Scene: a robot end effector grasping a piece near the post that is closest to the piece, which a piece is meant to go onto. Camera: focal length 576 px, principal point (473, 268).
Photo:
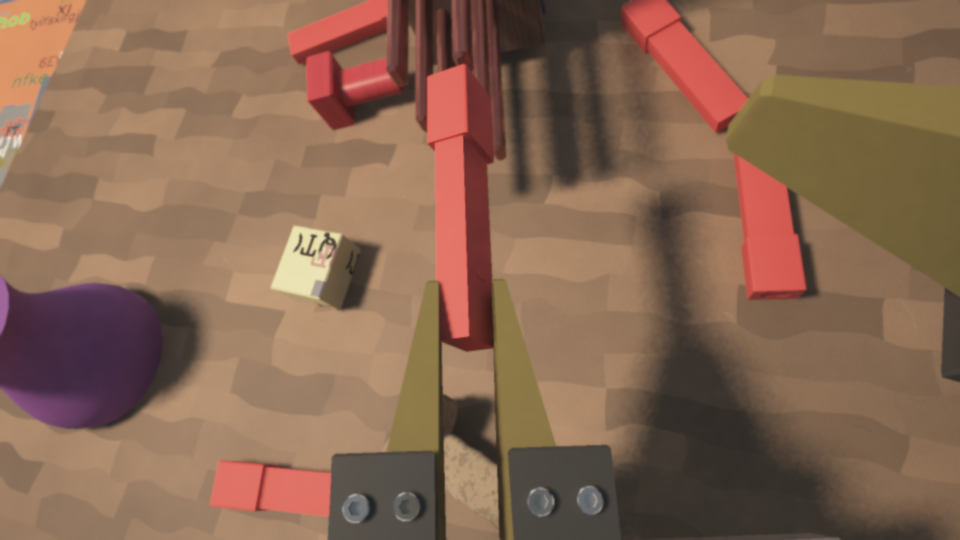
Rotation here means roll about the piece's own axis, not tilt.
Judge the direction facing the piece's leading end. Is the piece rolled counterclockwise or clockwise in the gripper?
Clockwise
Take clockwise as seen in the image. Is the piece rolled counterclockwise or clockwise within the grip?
Counterclockwise
